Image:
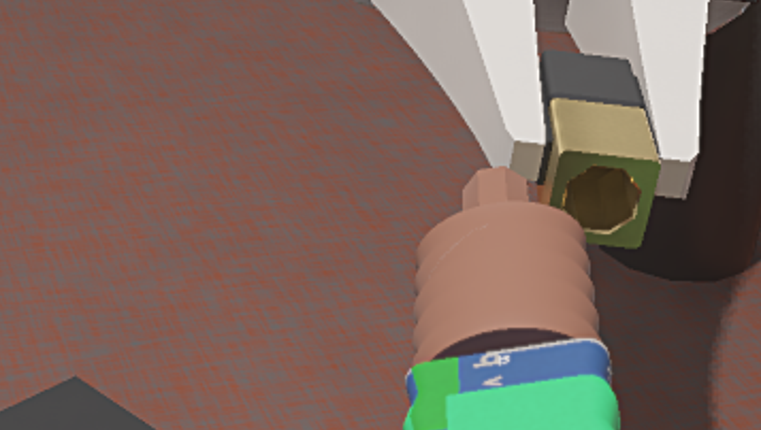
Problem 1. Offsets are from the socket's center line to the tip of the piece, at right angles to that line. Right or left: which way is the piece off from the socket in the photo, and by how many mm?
Left, 13.0 mm

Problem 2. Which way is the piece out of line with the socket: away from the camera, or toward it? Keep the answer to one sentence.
It is out of line toward the camera.

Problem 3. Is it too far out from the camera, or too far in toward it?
Too far in toward the camera, 7.5 mm.

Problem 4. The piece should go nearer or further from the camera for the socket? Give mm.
Further, 7.5 mm.
